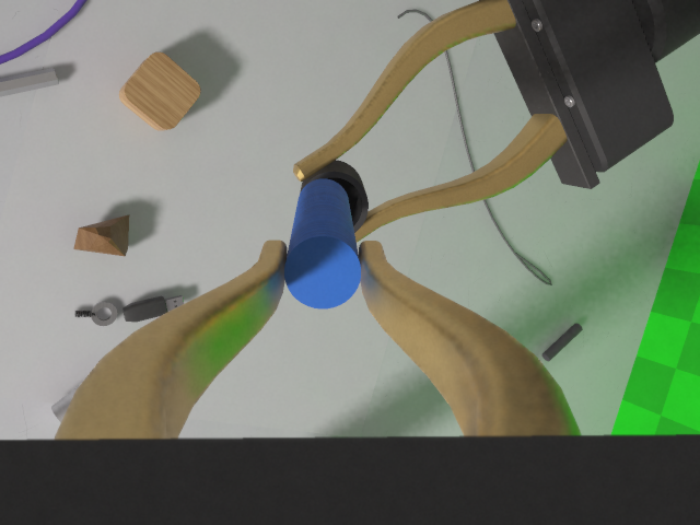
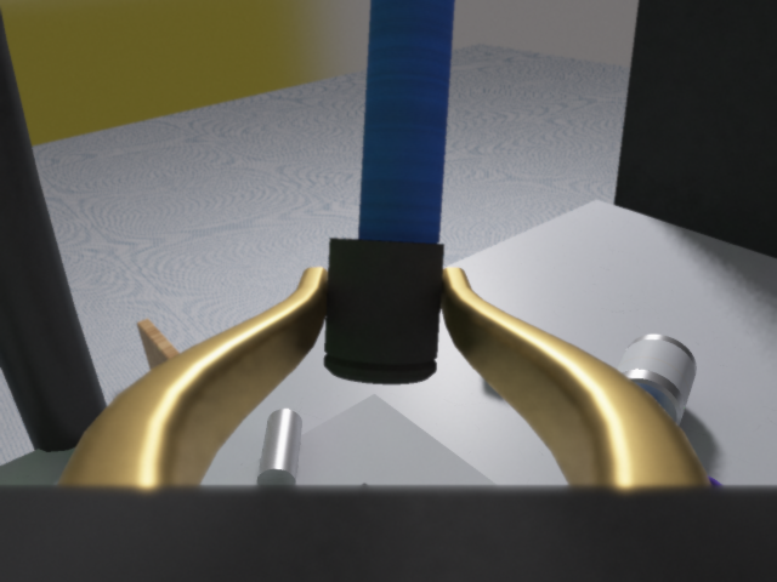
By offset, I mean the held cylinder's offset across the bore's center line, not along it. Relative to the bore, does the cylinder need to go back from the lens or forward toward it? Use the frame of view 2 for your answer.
Forward toward the lens, 2.9 mm.
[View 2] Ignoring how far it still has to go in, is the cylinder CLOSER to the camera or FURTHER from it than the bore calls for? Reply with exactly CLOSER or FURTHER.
FURTHER
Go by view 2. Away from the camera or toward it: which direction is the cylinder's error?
Away from the camera.
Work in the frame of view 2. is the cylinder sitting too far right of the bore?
yes
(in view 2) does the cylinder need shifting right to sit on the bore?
no
